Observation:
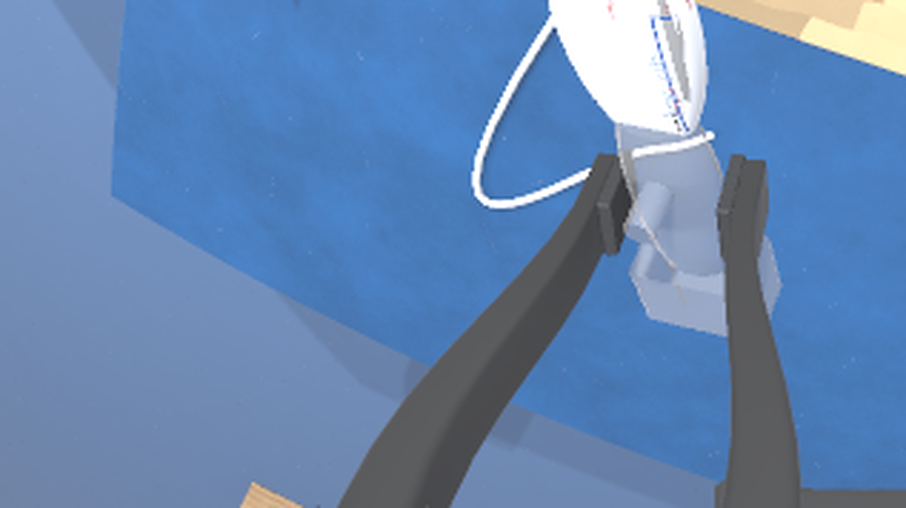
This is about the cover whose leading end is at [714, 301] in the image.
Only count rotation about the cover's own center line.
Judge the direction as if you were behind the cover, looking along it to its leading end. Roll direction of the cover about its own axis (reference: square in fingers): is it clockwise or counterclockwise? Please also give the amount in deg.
Clockwise, 13°
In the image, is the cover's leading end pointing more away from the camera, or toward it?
Away
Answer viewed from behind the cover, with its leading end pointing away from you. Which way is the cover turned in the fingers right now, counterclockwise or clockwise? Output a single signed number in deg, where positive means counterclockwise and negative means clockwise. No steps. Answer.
-13
